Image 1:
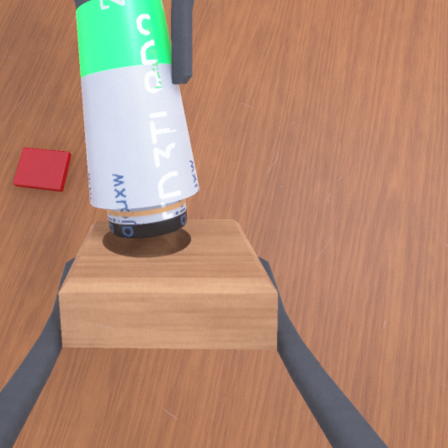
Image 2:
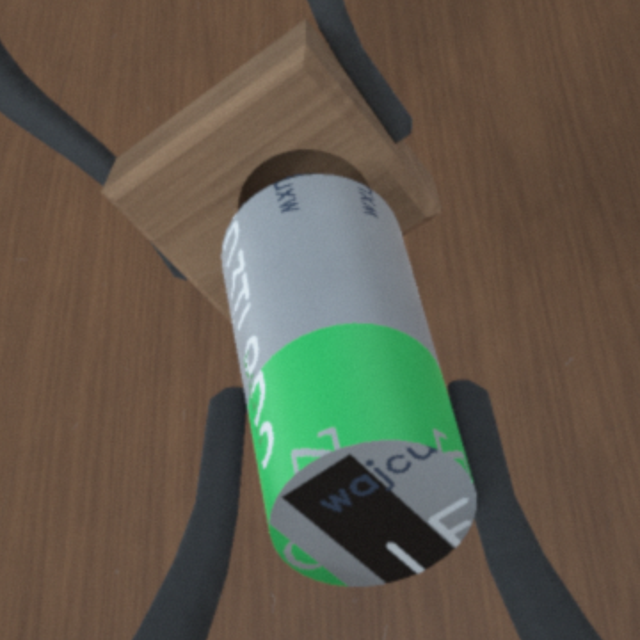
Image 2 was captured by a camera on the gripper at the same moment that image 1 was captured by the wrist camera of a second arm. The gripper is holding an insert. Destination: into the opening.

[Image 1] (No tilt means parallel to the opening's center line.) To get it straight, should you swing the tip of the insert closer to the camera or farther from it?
farther
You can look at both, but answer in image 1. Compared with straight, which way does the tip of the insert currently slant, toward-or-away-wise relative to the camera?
Toward the camera
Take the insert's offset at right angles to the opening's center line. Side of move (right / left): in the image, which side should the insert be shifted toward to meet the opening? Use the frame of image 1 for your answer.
Left
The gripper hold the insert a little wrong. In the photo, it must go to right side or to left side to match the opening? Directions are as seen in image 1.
Left side
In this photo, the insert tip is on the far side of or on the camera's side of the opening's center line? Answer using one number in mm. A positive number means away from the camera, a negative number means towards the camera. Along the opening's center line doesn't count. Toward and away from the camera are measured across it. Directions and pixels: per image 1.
0.8
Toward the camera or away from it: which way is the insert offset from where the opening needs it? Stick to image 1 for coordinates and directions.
Away
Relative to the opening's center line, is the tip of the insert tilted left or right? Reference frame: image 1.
right
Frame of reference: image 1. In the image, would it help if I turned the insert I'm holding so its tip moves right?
No
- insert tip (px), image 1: (148, 226)
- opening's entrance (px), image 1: (146, 238)
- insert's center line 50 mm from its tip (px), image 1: (125, 50)
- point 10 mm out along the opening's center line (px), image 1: (145, 204)
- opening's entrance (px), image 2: (305, 209)
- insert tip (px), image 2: (305, 224)
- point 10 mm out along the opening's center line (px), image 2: (305, 240)
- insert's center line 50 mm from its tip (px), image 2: (355, 437)
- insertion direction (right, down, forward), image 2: [0.05, -0.43, 0.90]
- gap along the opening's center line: 3.3 mm
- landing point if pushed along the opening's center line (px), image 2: (305, 214)
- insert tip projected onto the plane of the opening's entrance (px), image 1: (149, 237)
